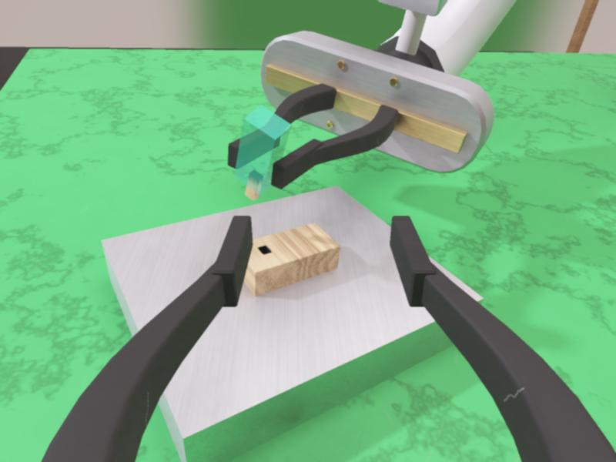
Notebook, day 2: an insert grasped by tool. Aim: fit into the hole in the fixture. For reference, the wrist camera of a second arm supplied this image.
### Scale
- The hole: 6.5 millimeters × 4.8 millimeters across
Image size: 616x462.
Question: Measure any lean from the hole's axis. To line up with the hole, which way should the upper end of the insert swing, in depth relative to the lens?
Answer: Away from the lens

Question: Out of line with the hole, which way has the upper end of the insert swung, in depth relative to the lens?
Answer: Toward the lens

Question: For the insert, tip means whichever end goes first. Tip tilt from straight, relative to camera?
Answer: 23.2° away from the camera.

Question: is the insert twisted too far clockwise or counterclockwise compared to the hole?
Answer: counterclockwise

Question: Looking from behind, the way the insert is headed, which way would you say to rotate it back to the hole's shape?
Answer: Clockwise.

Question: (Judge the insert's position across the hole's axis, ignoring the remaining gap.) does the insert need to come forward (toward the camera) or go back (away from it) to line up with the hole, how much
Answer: forward, 14.2 mm

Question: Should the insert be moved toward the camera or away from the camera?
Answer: toward the camera

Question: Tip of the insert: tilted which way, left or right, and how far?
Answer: 7.8° to the left

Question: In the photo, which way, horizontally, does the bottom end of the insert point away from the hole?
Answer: Left

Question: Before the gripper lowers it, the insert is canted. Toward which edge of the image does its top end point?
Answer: Right

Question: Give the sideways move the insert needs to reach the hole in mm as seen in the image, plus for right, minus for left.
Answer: +6.4 mm
